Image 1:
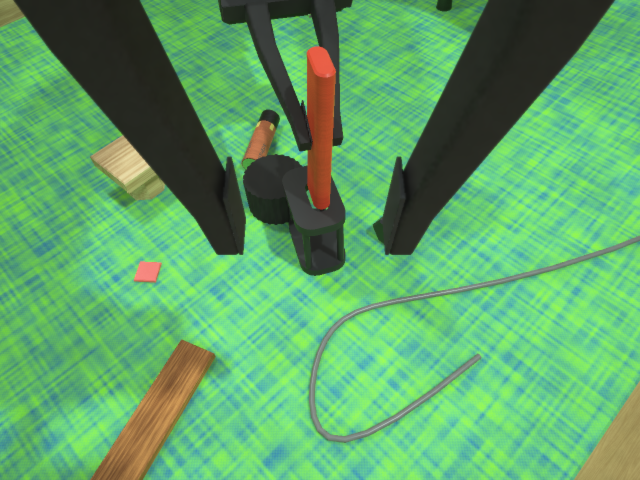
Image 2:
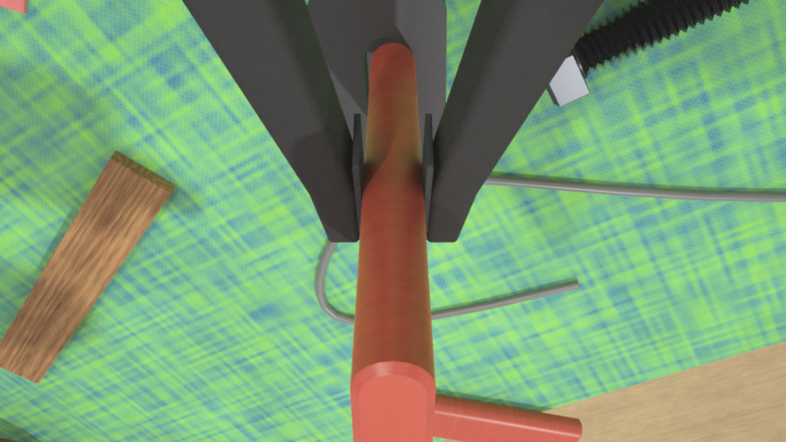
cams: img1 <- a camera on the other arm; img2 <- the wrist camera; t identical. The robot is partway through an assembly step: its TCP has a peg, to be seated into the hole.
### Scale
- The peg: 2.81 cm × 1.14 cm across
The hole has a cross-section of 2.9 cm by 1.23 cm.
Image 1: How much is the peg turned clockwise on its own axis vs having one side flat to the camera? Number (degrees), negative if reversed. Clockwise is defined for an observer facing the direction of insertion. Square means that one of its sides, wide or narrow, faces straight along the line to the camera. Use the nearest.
-14
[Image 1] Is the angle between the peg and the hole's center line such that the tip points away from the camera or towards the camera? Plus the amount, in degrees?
1 degree towards
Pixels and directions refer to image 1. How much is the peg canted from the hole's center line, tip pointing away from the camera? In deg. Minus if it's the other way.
-1
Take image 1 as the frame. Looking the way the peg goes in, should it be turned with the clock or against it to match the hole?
Against it
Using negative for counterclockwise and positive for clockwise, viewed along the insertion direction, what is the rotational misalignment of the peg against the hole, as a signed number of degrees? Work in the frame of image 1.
+2°
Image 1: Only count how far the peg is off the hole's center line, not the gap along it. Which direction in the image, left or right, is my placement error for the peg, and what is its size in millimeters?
Right, 1.1 mm
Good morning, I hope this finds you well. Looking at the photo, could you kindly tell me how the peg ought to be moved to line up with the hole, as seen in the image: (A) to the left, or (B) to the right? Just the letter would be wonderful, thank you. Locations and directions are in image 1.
A
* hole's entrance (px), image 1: (316, 195)
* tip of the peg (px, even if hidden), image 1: (318, 195)
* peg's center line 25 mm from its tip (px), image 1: (319, 169)
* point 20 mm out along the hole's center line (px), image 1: (315, 175)
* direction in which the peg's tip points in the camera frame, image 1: [-0.01, 0.61, 0.79]
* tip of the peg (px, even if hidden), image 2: (392, 91)
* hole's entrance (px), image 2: (388, 89)
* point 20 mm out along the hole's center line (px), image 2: (383, 127)
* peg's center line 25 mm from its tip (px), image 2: (392, 139)
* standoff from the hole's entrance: 0.4 mm
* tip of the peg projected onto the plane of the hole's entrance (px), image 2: (393, 90)
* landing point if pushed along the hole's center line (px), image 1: (318, 195)
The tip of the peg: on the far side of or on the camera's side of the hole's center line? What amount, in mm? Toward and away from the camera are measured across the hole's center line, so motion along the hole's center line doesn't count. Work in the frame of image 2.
0.1 mm to the far side
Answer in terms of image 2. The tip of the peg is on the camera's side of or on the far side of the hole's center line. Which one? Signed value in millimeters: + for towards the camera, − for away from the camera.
-0.1
